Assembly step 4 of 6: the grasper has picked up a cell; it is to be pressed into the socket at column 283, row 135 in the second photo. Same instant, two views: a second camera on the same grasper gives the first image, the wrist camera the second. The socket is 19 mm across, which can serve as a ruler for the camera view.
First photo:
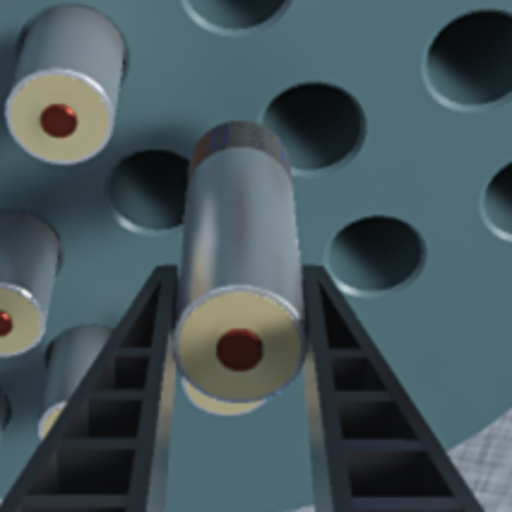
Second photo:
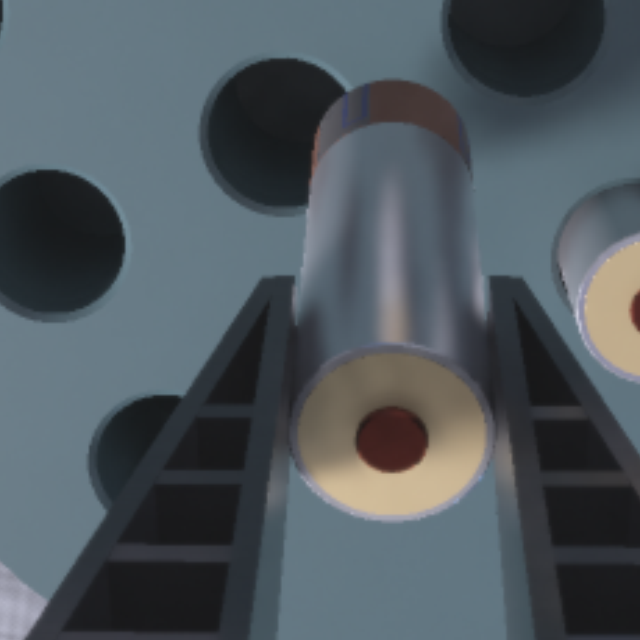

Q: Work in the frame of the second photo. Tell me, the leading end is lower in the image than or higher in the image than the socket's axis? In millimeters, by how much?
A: higher, 1 mm
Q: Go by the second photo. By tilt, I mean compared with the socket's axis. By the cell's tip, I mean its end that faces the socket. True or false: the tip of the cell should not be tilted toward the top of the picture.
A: True
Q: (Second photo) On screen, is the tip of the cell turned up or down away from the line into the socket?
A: up
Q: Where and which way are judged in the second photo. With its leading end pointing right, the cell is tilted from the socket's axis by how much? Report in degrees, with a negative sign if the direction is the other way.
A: 0
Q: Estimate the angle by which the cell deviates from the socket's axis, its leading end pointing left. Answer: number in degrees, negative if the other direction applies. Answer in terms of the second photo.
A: 0
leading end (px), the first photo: (239, 167)
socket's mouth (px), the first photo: (311, 130)
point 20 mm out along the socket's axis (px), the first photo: (316, 189)
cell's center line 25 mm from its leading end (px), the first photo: (239, 224)
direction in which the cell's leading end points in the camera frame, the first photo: [0.04, -0.45, 0.89]
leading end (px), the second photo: (391, 151)
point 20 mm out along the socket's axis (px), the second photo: (272, 168)
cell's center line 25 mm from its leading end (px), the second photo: (391, 241)
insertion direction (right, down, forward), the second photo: [0.05, -0.28, 0.96]
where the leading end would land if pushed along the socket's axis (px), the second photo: (392, 131)
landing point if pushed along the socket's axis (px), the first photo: (239, 132)
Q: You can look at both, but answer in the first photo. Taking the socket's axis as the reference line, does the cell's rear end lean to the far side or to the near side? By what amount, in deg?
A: near side, 11°
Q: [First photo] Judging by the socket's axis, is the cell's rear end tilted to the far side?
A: no
